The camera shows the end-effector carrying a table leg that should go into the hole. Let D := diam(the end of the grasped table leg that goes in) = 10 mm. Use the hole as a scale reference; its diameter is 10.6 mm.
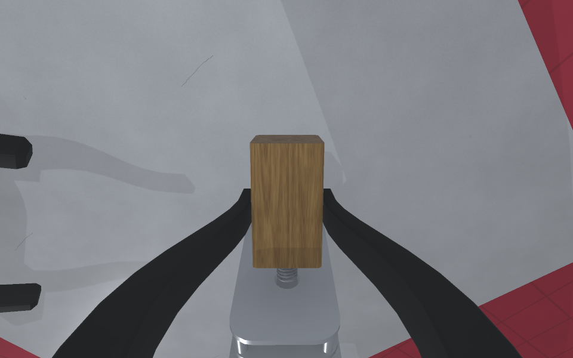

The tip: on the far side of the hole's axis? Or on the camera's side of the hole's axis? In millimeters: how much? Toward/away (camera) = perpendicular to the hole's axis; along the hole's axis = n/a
camera's side, 5.8 mm

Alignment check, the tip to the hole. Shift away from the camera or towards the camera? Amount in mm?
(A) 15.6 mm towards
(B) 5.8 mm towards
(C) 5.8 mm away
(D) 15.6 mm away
C

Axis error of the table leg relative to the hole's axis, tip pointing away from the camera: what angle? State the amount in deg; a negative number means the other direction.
-13.6

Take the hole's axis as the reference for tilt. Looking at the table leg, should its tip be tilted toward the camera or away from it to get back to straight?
away

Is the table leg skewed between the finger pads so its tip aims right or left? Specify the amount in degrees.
0.0 deg

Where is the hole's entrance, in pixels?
(287, 278)

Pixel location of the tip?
(287, 276)

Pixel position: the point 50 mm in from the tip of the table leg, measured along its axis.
(287, 174)

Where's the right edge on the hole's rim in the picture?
(297, 278)

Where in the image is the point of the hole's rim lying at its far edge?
(287, 271)

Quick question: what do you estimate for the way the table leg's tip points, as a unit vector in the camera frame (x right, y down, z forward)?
[0.00, 0.97, 0.25]

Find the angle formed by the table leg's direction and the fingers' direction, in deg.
90.0 deg

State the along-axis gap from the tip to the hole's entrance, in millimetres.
7.2 mm

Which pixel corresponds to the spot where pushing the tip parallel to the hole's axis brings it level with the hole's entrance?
(287, 287)
